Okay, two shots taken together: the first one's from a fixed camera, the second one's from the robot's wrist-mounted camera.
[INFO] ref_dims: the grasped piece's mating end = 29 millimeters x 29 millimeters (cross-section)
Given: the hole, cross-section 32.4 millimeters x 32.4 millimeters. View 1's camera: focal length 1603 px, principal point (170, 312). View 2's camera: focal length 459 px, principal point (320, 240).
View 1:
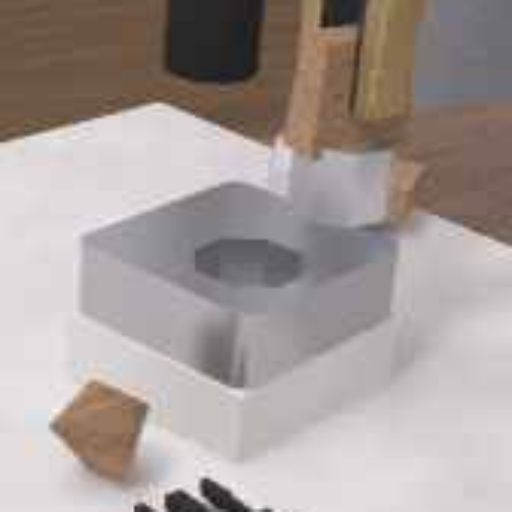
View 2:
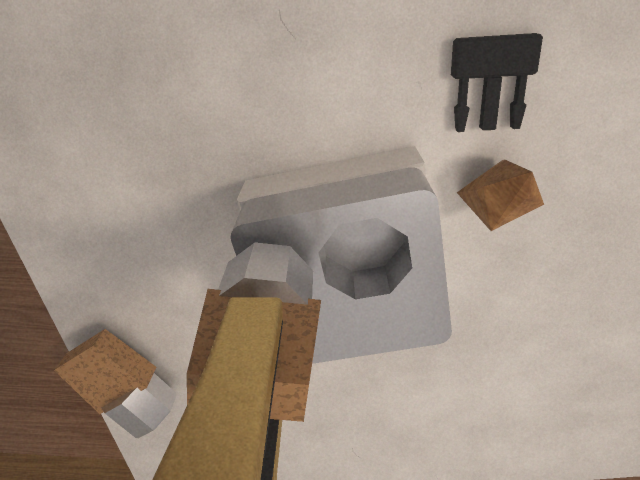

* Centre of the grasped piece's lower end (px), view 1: (338, 207)
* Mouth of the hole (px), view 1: (250, 261)
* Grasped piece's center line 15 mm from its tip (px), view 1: (343, 161)
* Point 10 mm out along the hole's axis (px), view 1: (253, 230)
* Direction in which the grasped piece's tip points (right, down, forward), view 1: [-0.06, 0.89, 0.46]
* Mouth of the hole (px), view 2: (365, 260)
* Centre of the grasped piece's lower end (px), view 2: (270, 278)
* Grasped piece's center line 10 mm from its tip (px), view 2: (267, 295)
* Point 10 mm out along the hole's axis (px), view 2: (367, 275)
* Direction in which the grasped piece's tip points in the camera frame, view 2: [0.01, -0.46, 0.89]
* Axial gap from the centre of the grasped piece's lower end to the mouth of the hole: 9.6 mm
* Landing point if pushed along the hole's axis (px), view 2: (273, 264)
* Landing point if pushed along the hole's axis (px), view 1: (334, 236)
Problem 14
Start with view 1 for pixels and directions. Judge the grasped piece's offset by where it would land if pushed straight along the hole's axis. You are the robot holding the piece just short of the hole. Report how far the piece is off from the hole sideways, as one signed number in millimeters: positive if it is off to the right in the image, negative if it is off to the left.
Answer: +23.9 mm
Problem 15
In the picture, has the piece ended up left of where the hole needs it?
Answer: No
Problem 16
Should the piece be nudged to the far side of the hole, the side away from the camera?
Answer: No
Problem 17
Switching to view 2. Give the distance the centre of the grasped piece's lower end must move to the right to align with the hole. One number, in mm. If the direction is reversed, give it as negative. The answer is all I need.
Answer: 33.8
